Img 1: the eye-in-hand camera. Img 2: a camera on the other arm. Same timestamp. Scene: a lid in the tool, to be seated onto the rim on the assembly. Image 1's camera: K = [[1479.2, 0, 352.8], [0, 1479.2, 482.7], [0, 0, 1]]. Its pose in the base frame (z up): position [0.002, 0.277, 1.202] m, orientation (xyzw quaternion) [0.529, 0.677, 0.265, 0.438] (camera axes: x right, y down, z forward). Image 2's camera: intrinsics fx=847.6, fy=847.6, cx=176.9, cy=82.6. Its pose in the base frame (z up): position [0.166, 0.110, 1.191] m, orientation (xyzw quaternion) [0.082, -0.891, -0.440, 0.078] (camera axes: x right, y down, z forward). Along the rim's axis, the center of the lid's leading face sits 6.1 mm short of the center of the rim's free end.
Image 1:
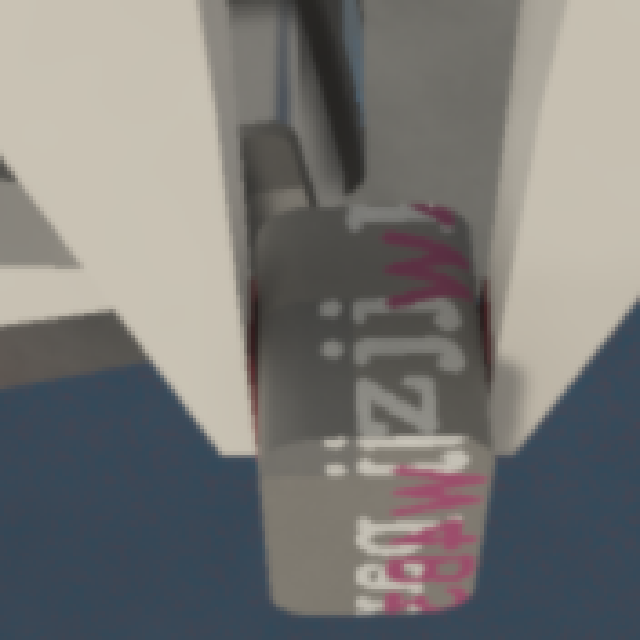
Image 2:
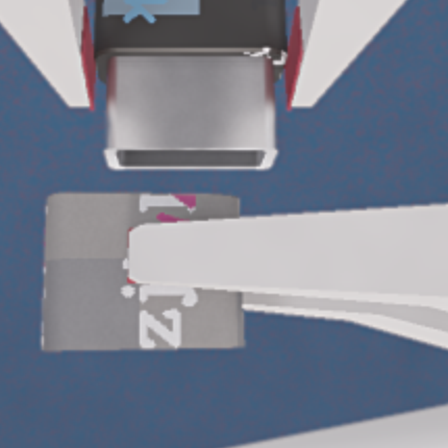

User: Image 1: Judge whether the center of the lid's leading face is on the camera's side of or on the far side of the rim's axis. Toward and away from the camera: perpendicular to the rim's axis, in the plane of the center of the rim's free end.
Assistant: far side

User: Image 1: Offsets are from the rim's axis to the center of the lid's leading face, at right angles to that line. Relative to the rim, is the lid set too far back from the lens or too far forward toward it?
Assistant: Too far back from the lens, 7.3 mm.

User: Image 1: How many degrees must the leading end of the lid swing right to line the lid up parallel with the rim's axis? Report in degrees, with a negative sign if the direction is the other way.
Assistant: 2

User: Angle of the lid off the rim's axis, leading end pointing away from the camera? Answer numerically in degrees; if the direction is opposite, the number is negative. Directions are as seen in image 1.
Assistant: 1

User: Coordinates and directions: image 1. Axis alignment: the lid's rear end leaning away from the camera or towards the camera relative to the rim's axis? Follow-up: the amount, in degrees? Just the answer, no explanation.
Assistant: towards, 1 degree

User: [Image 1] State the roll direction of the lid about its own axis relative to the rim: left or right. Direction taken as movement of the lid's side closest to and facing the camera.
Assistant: right

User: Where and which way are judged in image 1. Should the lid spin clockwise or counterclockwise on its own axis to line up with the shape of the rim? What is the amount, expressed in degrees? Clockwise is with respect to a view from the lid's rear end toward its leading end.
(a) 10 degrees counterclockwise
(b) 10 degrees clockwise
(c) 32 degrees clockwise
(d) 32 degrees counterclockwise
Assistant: a

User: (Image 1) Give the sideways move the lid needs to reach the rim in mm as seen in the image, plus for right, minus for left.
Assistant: -12.7 mm

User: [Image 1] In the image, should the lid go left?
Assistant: Yes

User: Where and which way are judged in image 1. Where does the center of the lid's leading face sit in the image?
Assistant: (362, 314)

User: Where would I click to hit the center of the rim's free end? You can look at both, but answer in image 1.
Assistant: (247, 227)

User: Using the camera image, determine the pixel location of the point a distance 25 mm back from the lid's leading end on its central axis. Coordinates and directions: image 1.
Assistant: (373, 511)

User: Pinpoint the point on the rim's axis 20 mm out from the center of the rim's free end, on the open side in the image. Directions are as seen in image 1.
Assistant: (242, 382)

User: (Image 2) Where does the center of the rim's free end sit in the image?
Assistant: (190, 159)

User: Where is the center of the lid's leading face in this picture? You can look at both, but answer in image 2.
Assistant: (140, 202)

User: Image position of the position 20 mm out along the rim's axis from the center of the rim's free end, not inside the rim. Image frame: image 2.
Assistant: (190, 266)

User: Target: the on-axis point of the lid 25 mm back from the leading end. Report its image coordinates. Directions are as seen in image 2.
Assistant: (141, 333)

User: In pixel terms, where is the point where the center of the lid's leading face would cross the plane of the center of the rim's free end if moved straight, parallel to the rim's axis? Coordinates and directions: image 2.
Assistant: (141, 171)

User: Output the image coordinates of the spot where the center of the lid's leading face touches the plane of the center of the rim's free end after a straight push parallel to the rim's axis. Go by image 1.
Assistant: (362, 270)

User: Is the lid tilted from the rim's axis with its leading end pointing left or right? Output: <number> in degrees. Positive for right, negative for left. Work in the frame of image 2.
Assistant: -1
